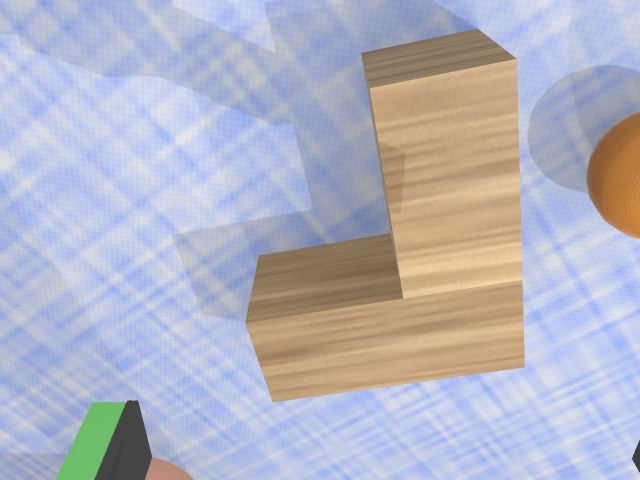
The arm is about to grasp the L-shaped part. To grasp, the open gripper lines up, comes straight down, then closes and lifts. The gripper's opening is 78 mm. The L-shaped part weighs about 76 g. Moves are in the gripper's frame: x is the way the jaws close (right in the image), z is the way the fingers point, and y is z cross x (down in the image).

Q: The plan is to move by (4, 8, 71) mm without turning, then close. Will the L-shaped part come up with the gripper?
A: Yes

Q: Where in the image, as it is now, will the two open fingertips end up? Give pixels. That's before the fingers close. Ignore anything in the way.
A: (239, 241) and (522, 240)

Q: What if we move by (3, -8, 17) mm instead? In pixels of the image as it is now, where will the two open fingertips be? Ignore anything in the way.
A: (184, 320) and (626, 320)
